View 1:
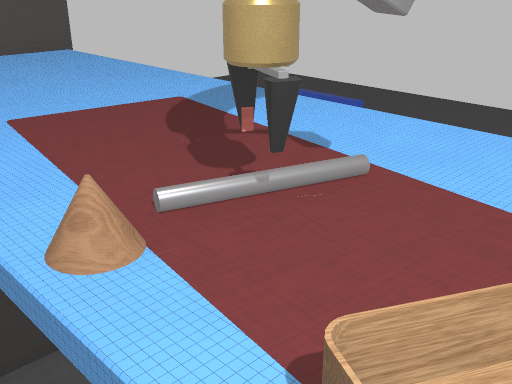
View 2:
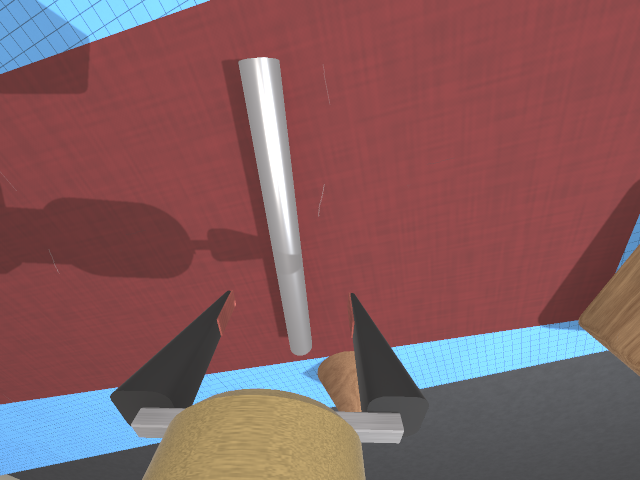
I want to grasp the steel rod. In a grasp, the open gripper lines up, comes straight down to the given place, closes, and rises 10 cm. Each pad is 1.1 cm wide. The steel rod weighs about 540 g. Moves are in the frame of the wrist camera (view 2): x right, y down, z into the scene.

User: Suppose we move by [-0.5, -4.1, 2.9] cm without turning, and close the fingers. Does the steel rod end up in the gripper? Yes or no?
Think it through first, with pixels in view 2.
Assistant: Open fingertips: [241, 229] and [335, 231]
Their height above the table: 0.7 cm
Way in: clear.
The fingers overlap it by 1.3 cm from their tips.
Width at the pads: 2.0 cm
Once gripped, the pads press on it head-on.
Weight: about 540 g
Center of mass: [286, 245], 1.1 cm horizontally from the middle of where it's gripped
The pads can hold that.
Answer: Yes

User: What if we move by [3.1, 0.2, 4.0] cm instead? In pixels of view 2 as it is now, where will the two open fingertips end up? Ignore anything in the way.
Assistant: [294, 286] and [382, 288]

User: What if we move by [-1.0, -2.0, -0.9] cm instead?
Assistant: [210, 264] and [331, 266]

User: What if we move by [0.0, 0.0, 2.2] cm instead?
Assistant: [246, 289] and [344, 291]

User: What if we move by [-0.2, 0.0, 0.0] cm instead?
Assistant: [231, 297] and [344, 299]
